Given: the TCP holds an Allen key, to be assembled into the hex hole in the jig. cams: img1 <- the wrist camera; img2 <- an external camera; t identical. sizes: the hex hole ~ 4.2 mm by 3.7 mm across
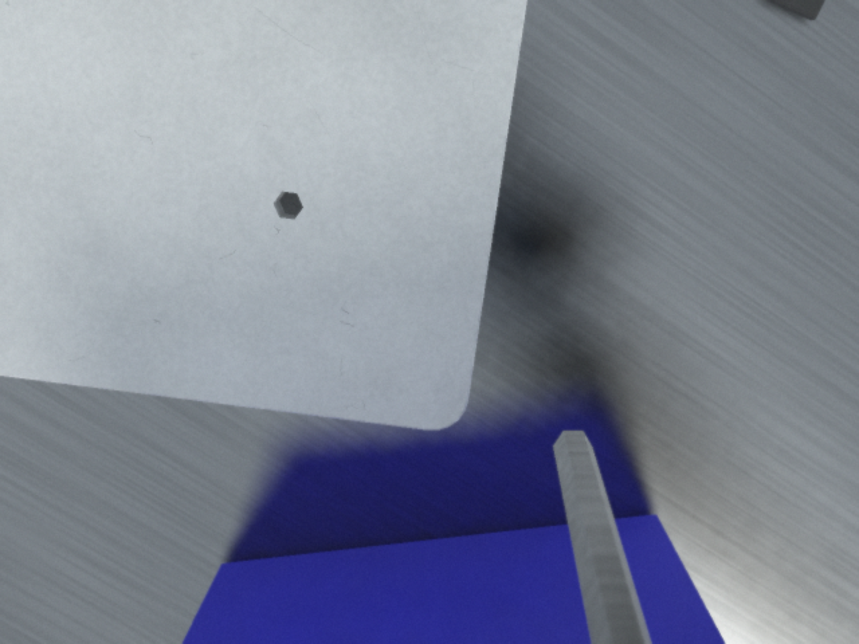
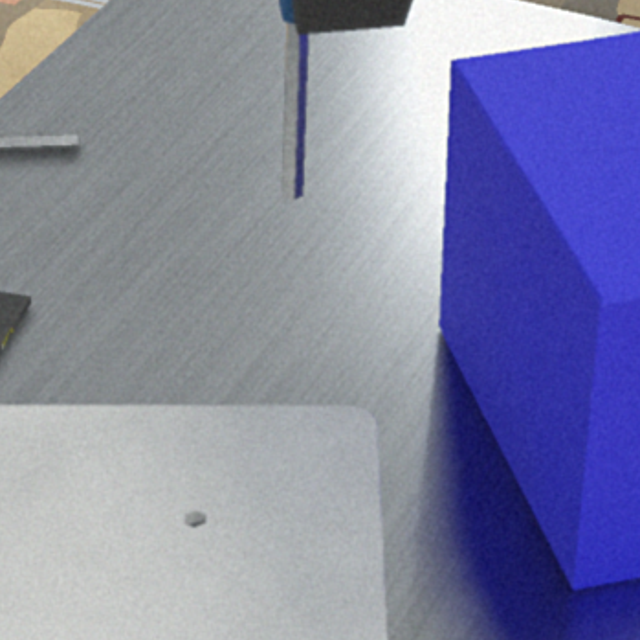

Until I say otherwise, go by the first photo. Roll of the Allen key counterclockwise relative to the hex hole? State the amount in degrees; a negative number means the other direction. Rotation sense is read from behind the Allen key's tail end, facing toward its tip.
+7

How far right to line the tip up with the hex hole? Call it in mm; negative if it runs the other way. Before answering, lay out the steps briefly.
Tip at (572, 445), hex hole at (288, 205)
Gap along the axis ≈ 38.1 mm
Pushed straight in, it lands at (534, 349)
Its miss has a component of 245.9 px right
Scale that way ≈ 7.06 px/mm
Offset = 245.9 / 7.06 = 34.8 mm
Answer: -34.8

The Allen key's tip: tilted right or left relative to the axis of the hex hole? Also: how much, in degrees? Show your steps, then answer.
Tip at (572, 445)
30 mm back along its center line: (614, 613)
If it were straight, that would be at (634, 603)
The difference has a component of 19.2 px left
At about 14.5 px/mm, that's 19.2 / 14.5 = 1.3 mm
Its tail end leans asin(1.3 / 30) = 2° that way, so its tip points right
Answer: 2° right

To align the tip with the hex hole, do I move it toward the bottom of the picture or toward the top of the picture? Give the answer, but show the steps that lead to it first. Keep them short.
Tip at (572, 445), hex hole at (288, 205)
Gap along the axis ≈ 38.1 mm
Pushed straight in, it lands at (534, 349)
Its miss has a component of 143.4 px toward the bottom of the picture
Scale that way ≈ 6.96 px/mm
Offset = 143.4 / 6.96 = 20.6 mm
Answer: up

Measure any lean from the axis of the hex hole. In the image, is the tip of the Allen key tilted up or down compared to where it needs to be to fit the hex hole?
up
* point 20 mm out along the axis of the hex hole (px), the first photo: (259, 222)
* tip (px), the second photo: (292, 194)
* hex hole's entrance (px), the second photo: (194, 518)
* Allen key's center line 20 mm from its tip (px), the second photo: (295, 93)
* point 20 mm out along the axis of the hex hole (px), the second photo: (190, 424)
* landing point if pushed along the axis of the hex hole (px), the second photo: (294, 373)
